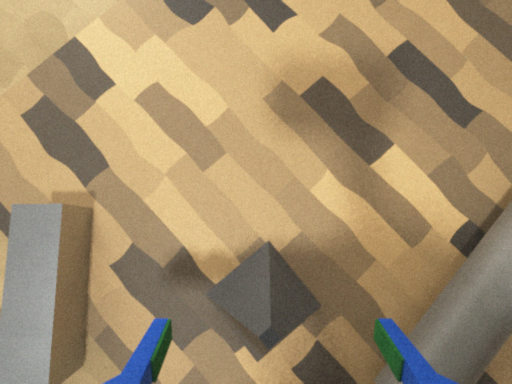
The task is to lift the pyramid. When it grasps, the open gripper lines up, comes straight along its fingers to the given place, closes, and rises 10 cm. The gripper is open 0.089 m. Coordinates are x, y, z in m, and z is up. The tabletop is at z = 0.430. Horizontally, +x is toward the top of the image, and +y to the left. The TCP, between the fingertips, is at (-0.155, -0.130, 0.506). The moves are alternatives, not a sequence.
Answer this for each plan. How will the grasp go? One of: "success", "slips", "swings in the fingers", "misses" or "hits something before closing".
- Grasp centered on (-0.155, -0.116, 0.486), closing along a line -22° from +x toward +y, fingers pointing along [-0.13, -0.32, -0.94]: slips
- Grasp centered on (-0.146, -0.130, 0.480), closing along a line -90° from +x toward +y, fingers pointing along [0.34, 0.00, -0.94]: slips
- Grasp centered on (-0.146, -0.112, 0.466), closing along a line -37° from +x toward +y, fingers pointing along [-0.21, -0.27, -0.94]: slips
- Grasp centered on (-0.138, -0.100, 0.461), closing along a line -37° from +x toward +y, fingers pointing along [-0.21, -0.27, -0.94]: misses
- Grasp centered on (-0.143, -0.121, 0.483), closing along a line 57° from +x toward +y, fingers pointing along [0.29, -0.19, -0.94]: success
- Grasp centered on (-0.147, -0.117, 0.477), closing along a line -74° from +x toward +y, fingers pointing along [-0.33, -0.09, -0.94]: slips
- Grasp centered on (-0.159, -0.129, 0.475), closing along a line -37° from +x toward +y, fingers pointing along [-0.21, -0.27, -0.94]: success
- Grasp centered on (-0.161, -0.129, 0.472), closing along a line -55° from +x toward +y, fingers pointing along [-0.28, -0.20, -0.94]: success
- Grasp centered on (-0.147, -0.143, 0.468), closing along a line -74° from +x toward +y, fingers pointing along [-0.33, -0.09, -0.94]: success
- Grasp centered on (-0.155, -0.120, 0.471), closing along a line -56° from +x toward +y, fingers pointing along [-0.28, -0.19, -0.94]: success
